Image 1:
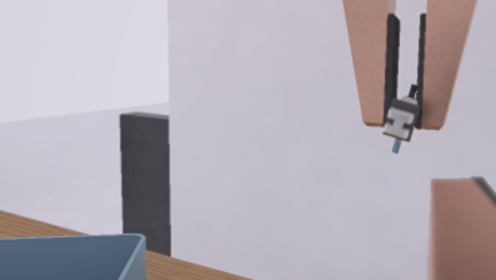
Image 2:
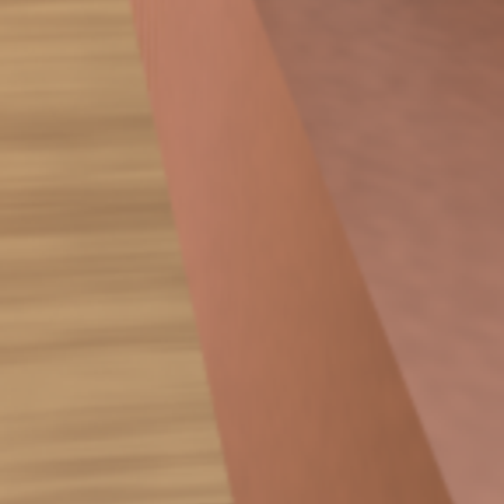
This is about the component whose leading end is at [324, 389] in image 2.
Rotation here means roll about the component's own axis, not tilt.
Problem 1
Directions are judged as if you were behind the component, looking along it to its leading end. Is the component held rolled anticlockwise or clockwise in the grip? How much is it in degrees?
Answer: Anticlockwise, 14°

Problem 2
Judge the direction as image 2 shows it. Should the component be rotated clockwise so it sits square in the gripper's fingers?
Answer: Yes
